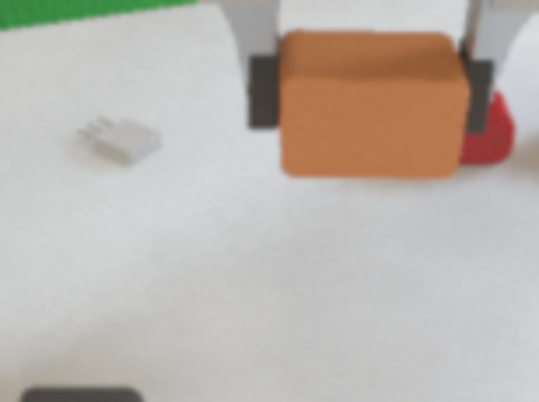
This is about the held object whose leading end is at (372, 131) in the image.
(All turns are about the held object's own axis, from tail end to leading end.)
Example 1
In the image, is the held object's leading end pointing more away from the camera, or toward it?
toward
